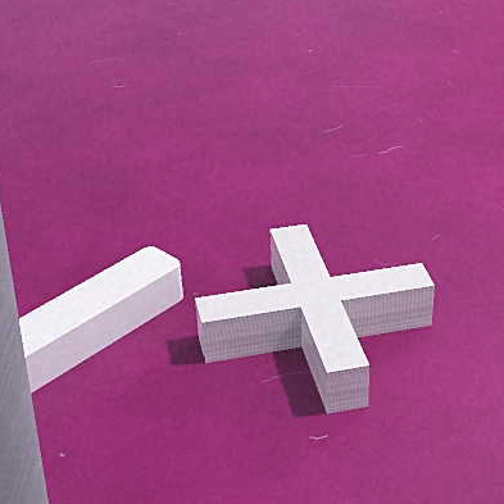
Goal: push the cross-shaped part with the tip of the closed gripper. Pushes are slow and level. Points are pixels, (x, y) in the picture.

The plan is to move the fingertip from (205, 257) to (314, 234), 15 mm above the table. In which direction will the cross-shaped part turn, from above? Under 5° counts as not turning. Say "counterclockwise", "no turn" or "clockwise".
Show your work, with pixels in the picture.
In the picture, it goes mostly right.
The center of mass is at (315, 311). Projected to the push's height, it's at (315, 304).
The push's line passes above the center of mass.
Pushing right, above the center of mass, turns it clockwise.
Answer: clockwise
